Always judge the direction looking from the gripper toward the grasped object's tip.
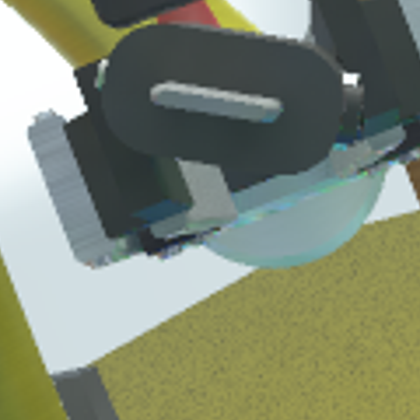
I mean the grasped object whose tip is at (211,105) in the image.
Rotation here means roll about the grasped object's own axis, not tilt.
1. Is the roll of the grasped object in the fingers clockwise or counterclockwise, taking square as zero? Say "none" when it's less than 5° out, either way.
counterclockwise
